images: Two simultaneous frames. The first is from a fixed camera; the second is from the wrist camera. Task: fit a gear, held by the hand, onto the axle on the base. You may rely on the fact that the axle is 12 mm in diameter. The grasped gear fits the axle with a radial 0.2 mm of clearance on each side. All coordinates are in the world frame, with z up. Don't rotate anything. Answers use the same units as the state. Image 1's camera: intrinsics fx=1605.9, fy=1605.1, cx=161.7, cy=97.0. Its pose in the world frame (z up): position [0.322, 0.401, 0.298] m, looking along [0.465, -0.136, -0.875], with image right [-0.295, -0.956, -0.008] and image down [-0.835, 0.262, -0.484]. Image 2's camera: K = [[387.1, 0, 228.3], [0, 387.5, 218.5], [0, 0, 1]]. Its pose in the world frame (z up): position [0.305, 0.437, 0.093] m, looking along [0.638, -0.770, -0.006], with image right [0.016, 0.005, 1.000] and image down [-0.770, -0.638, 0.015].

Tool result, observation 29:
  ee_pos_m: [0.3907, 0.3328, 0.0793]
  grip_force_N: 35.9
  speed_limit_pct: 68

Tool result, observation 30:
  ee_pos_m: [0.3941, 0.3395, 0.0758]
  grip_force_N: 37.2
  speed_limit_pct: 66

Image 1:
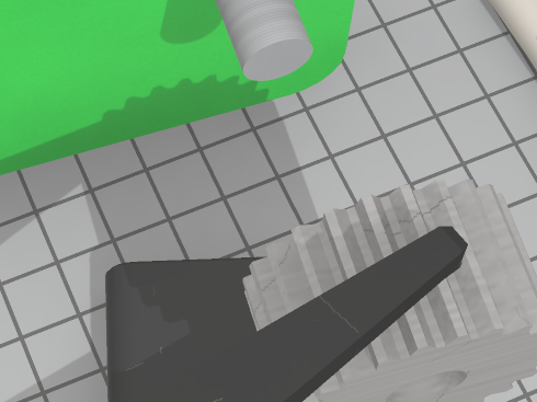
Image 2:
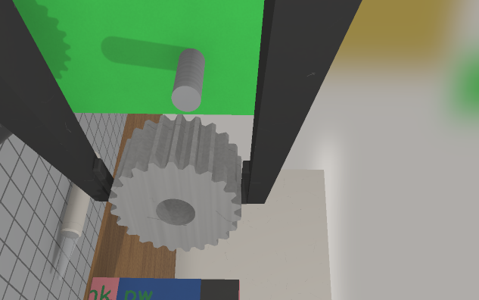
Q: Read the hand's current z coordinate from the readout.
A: 0.0758
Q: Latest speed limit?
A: 66%
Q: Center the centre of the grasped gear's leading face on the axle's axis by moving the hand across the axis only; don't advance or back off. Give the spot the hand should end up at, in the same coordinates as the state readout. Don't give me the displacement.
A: [0.3941, 0.3421, 0.0739]
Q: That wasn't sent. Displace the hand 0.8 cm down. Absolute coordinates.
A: [0.3941, 0.3395, 0.0678]
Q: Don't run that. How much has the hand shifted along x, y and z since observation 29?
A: [0.0034, 0.0067, -0.0035]
